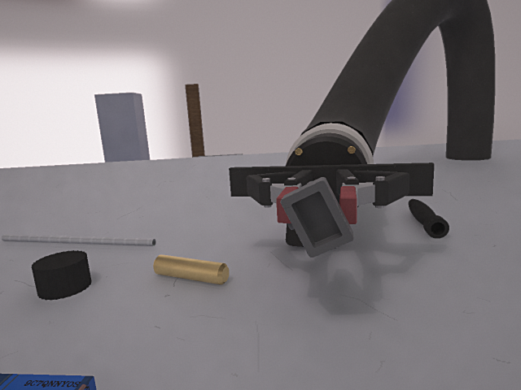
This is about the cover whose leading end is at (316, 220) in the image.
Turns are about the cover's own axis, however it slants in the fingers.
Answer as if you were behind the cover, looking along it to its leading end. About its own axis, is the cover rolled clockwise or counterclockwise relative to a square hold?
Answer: clockwise
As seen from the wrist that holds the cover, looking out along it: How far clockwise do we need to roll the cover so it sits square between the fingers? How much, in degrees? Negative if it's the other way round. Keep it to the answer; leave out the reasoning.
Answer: -26
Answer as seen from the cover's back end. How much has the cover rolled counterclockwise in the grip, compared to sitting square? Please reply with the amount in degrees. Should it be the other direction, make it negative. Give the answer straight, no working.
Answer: -26
